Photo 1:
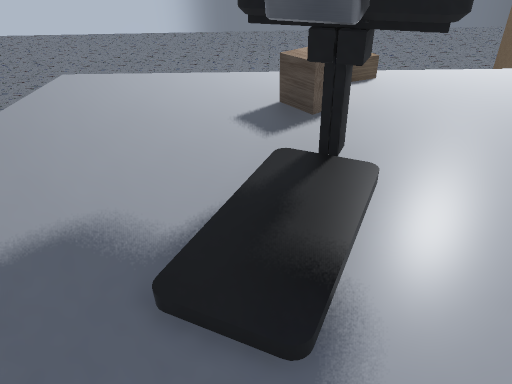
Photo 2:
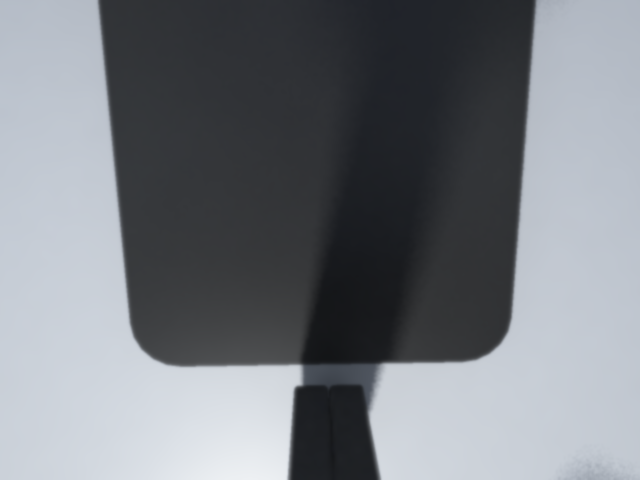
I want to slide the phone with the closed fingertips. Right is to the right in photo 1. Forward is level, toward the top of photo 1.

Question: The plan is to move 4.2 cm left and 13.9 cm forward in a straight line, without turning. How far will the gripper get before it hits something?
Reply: About 11.2 cm
